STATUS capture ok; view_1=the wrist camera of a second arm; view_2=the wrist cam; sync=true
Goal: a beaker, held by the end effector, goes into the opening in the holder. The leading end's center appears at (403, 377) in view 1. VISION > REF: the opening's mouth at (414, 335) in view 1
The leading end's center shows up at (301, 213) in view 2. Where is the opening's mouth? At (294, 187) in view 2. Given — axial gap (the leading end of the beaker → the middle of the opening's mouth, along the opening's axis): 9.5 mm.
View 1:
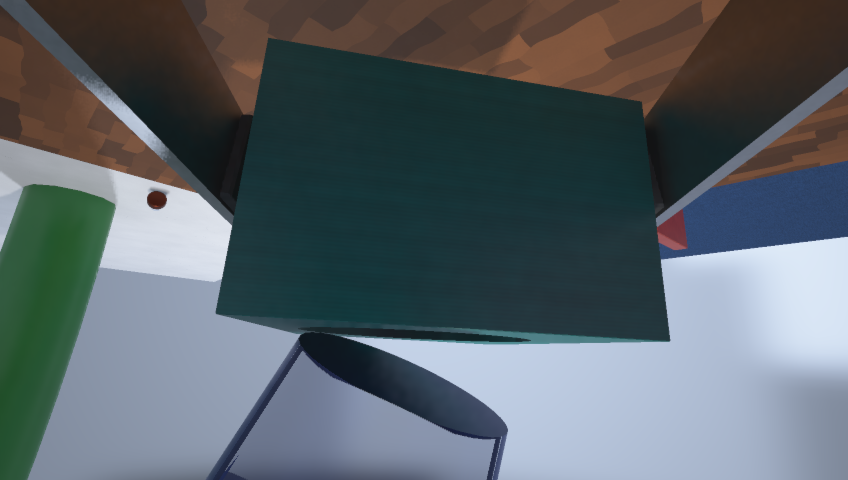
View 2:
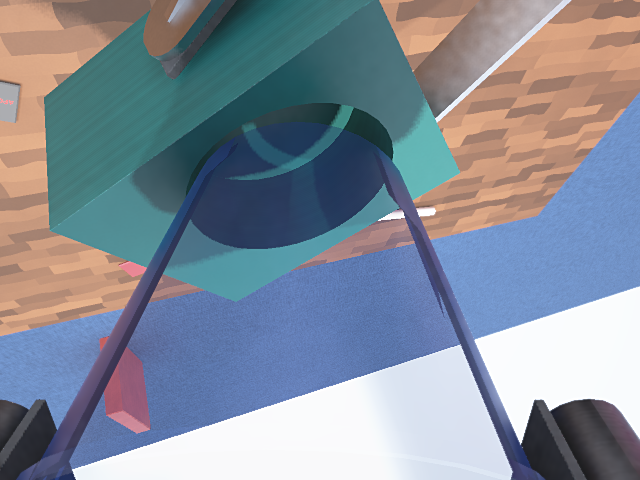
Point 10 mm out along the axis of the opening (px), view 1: (412, 379)
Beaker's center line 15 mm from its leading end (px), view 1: (376, 440)
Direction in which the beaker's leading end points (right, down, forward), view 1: [0.40, -0.91, 0.14]
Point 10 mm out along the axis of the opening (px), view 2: (305, 218)
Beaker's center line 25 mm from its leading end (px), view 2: (298, 297)
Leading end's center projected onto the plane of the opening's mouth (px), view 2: (290, 183)
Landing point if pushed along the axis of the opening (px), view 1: (405, 335)
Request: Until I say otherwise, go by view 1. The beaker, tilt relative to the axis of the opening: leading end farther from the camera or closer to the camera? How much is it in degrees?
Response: 8° closer
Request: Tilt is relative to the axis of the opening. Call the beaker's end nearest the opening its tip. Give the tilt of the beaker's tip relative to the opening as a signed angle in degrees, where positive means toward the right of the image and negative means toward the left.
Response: +20°
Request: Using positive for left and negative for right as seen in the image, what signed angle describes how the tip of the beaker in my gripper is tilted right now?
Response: -20°
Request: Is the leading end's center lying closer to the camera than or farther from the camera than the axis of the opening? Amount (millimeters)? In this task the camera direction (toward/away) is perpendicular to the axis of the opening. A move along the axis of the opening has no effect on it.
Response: 0.4 mm closer
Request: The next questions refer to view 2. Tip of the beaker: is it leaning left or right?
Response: Right.
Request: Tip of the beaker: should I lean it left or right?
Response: Left.
